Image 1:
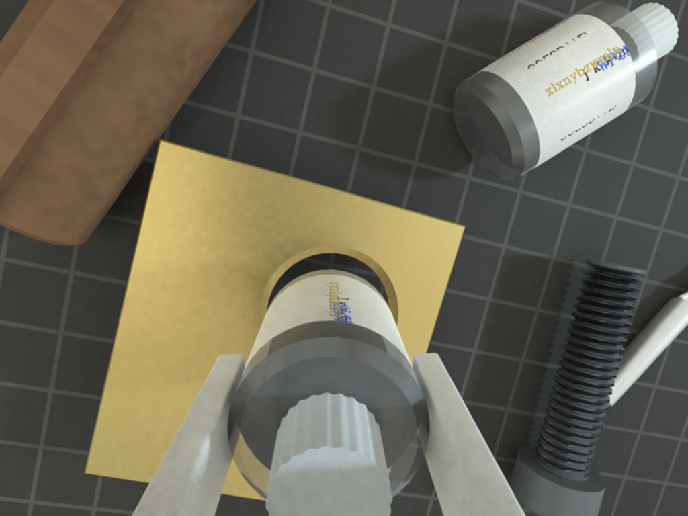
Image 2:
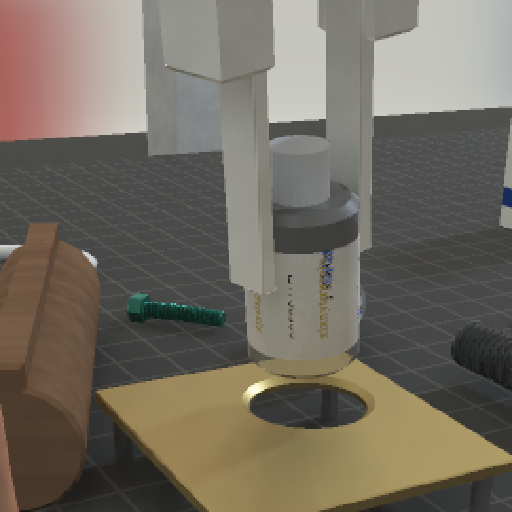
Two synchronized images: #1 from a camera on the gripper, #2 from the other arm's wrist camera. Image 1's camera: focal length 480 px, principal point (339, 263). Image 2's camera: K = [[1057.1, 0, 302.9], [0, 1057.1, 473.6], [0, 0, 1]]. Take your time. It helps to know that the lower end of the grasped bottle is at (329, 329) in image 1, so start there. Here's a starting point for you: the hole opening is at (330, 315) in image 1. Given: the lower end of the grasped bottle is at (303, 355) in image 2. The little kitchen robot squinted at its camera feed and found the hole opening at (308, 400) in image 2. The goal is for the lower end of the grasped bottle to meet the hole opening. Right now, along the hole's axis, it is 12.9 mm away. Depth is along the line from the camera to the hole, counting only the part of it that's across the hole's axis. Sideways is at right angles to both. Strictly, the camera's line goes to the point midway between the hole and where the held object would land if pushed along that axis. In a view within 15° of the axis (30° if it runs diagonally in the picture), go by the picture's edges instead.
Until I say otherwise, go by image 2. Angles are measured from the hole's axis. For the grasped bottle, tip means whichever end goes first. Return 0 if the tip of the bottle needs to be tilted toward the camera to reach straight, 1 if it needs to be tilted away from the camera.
0

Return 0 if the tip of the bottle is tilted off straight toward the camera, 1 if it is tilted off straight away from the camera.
1

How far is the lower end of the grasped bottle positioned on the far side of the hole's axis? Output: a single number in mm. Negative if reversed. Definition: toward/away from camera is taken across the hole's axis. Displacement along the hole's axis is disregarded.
-1.2

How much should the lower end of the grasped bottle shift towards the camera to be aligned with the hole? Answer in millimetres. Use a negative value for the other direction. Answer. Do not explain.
-1.2

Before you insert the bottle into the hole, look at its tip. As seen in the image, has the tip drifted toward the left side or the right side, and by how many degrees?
The right side, 3 degrees

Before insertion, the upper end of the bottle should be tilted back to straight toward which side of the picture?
Right

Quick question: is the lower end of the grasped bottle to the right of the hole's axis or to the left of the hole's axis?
left

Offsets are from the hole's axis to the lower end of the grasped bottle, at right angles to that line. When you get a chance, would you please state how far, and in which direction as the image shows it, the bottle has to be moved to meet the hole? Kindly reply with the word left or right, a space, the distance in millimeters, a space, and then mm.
right 1.6 mm
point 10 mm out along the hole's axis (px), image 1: (335, 327)
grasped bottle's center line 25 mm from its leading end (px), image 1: (329, 381)
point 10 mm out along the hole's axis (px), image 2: (309, 364)
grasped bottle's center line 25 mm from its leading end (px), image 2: (301, 264)
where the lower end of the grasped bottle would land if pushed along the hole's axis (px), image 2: (302, 401)
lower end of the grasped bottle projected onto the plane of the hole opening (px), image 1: (322, 314)

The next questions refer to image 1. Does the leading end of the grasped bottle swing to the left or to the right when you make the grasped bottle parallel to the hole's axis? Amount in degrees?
8° left

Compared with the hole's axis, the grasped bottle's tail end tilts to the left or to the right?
left
